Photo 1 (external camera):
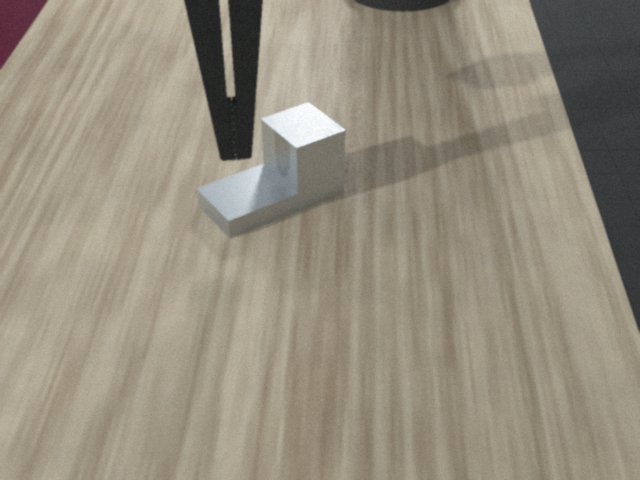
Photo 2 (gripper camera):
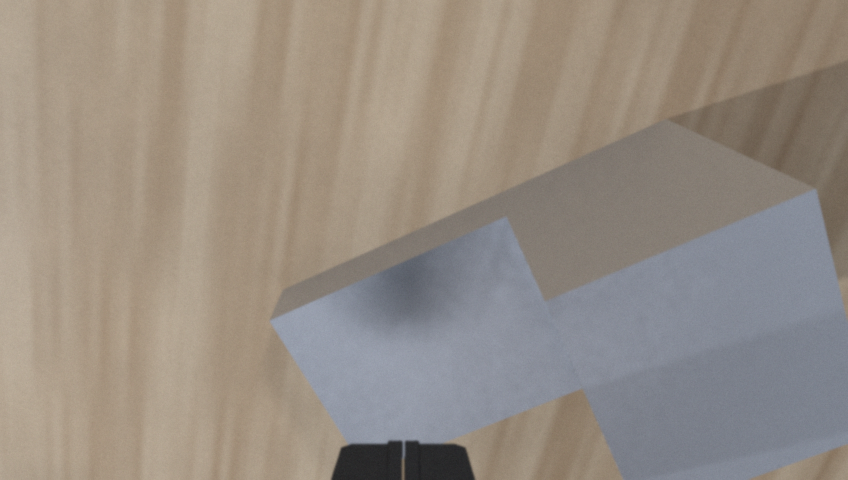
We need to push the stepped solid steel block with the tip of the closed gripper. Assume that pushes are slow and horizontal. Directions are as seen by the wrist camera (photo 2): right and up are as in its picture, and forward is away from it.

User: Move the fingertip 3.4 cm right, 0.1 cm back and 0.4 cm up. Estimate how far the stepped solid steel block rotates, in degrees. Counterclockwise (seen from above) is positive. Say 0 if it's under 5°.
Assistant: 18

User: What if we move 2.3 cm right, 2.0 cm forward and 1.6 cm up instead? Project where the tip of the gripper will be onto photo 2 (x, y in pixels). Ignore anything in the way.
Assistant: (546, 324)
